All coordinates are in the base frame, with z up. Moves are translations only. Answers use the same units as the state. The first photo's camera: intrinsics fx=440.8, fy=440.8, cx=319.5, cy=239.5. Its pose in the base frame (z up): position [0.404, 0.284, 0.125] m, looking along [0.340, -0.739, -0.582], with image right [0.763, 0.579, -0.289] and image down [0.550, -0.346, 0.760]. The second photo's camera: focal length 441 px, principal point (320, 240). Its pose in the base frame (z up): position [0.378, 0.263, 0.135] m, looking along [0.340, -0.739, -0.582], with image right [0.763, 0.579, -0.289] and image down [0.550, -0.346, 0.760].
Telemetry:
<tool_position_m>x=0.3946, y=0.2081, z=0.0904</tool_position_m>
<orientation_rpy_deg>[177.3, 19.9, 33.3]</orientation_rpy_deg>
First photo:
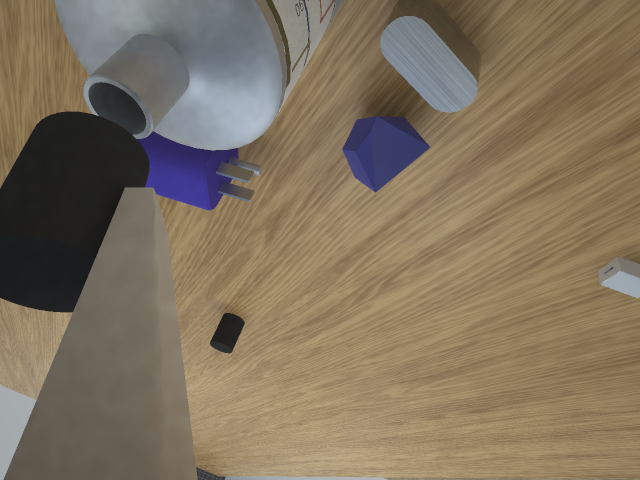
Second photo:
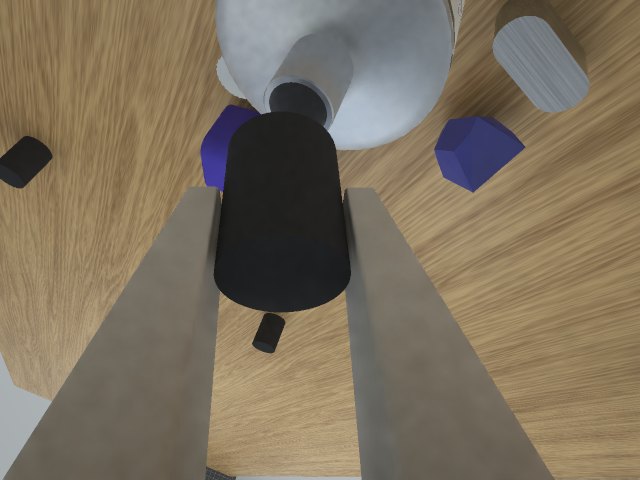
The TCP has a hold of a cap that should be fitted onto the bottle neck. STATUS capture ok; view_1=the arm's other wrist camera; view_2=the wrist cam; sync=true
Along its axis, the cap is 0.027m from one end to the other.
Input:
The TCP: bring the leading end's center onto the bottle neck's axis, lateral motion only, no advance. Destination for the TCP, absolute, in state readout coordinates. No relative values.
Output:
x=0.3926, y=0.2099, z=0.0904
